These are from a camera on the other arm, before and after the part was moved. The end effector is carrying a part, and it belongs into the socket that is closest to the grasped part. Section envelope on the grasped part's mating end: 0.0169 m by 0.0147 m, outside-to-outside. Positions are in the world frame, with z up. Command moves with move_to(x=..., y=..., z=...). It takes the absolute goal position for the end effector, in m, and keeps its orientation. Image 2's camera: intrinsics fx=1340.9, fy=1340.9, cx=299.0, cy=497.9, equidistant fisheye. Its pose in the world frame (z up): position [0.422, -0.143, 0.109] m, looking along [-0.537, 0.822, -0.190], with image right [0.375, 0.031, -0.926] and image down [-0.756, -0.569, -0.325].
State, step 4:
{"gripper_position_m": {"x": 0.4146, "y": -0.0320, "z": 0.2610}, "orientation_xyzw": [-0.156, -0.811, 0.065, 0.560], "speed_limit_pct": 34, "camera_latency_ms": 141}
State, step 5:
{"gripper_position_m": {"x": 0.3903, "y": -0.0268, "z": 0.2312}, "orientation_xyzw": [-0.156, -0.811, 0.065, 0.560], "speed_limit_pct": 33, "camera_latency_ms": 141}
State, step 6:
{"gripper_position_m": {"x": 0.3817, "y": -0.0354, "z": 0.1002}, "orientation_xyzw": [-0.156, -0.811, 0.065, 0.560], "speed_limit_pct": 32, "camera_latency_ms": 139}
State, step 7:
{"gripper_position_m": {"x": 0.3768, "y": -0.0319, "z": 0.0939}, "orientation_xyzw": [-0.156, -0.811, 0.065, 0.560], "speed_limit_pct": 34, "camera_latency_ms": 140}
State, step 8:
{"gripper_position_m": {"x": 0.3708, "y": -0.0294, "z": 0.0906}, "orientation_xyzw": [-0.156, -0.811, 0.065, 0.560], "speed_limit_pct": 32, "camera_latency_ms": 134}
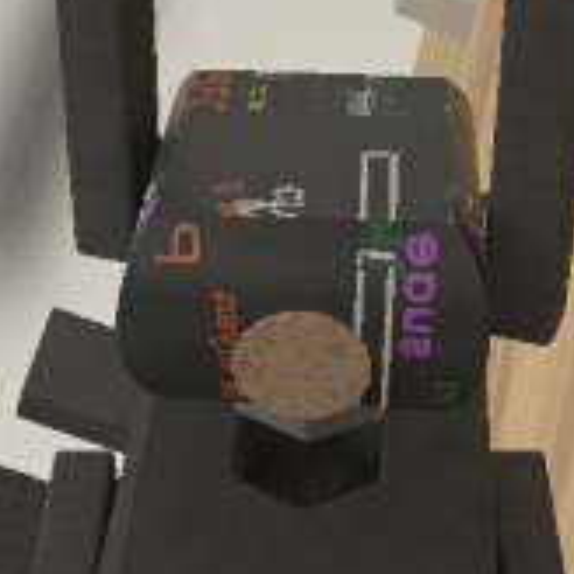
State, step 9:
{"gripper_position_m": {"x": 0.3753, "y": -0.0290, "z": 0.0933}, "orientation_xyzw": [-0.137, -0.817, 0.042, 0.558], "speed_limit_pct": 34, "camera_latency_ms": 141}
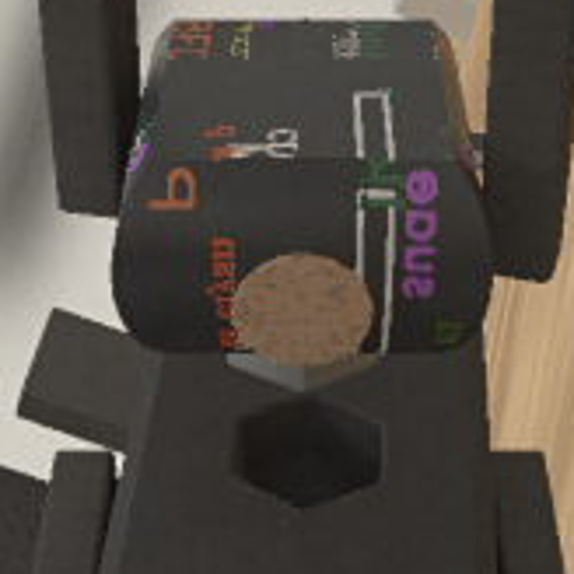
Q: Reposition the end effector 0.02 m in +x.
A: move_to(x=0.3953, y=-0.0290, z=0.0933)

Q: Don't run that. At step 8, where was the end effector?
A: {"x": 0.3708, "y": -0.0294, "z": 0.0906}
